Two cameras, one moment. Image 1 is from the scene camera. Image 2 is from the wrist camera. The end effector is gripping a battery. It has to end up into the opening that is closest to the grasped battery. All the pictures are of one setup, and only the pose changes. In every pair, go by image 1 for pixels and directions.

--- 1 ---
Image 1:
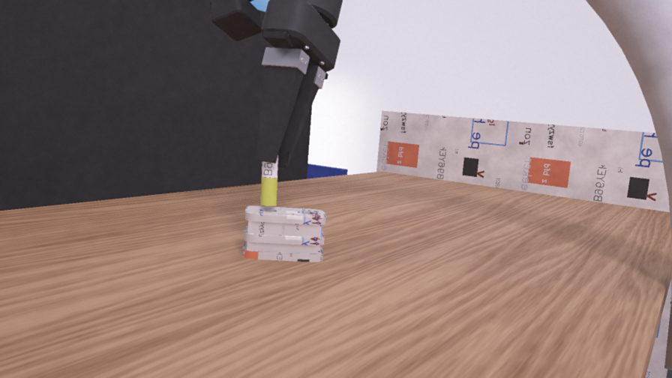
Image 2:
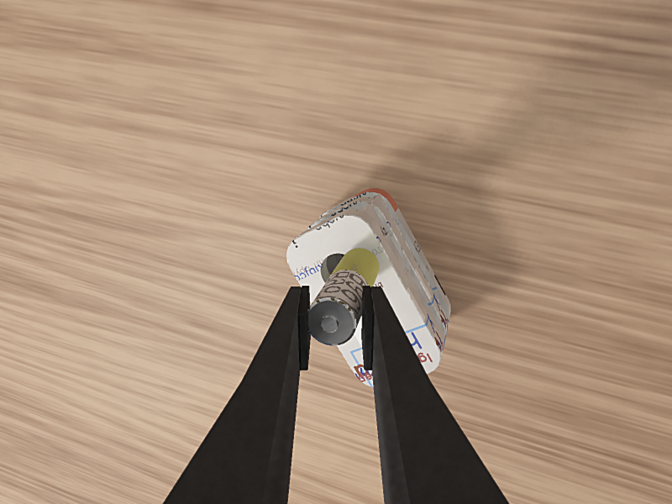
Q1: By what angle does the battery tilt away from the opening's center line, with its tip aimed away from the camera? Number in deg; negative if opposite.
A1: -7
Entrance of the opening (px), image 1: (267, 210)
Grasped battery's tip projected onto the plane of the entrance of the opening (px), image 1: (268, 208)

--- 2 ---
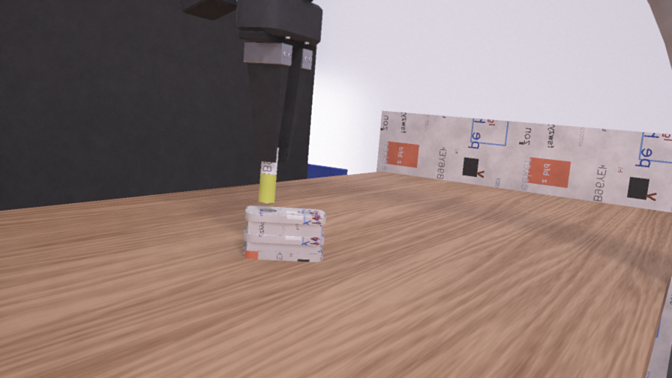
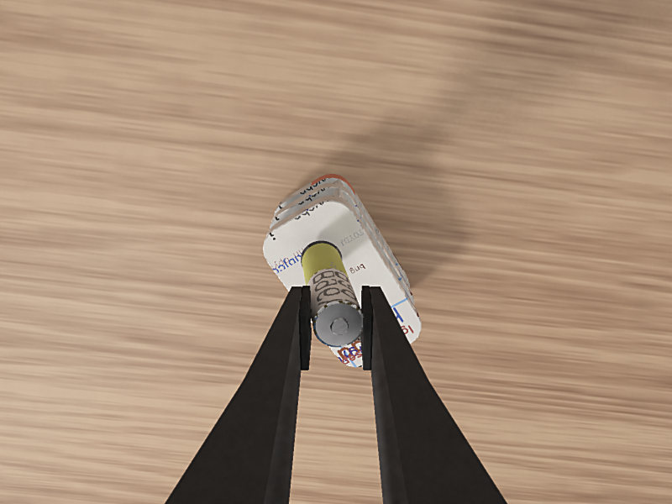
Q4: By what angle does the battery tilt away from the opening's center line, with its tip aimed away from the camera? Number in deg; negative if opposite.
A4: -8
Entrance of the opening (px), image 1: (267, 210)
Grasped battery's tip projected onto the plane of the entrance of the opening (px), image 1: (265, 209)

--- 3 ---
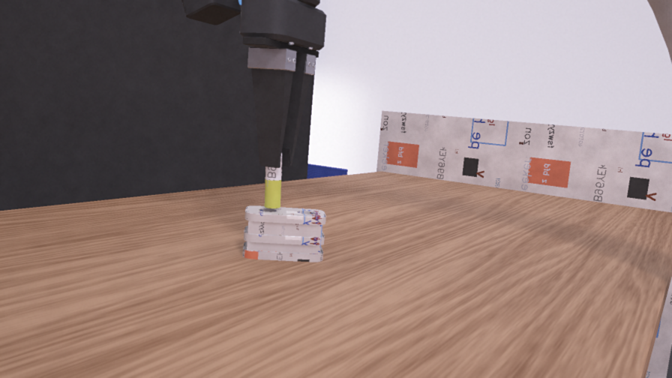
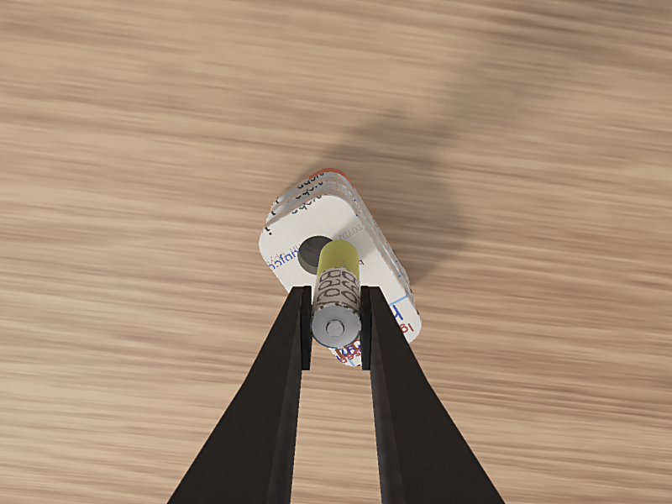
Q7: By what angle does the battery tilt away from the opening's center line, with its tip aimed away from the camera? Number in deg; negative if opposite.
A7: 1
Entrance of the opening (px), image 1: (267, 210)
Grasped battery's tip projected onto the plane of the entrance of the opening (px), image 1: (272, 209)

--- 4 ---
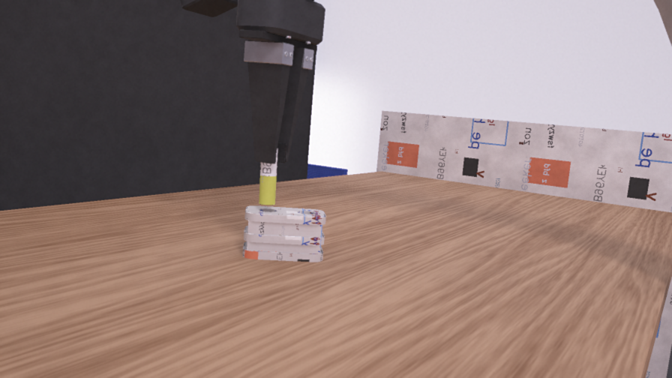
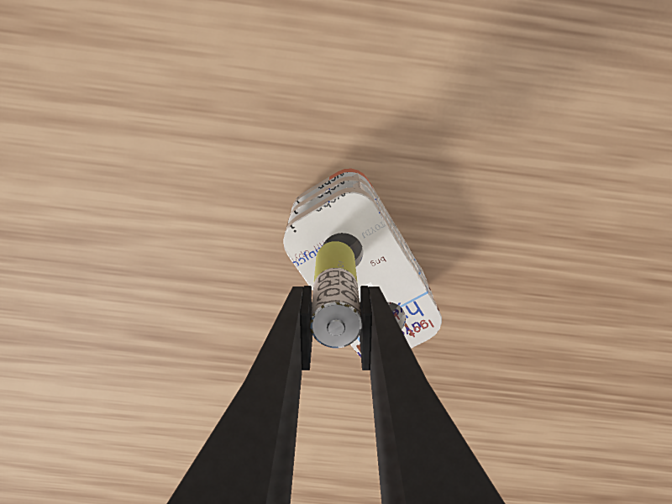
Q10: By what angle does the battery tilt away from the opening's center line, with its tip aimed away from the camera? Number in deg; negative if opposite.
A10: -1
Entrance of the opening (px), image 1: (267, 210)
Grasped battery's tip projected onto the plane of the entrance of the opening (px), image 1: (266, 210)
